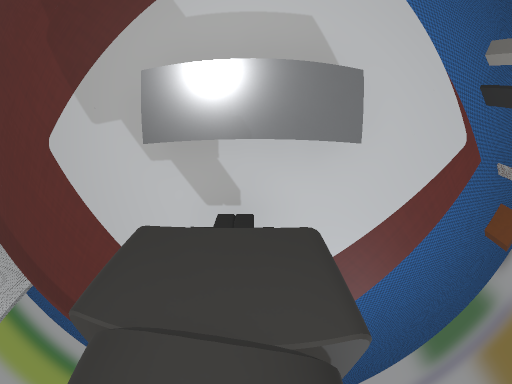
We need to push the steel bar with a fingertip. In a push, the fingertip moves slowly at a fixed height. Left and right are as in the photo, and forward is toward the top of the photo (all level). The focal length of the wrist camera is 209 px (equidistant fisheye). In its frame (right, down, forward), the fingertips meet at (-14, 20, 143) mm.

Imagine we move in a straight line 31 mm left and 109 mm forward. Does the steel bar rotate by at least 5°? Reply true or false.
true
